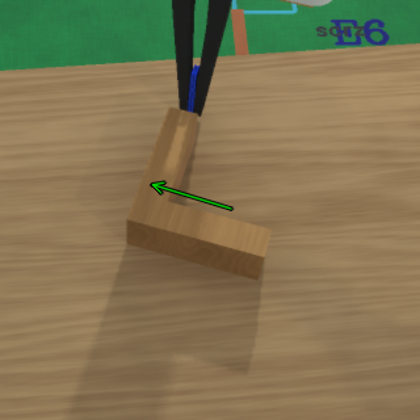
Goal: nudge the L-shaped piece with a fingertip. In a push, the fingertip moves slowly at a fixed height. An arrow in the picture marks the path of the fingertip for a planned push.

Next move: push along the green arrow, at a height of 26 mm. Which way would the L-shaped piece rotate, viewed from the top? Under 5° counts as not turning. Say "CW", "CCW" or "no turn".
no turn
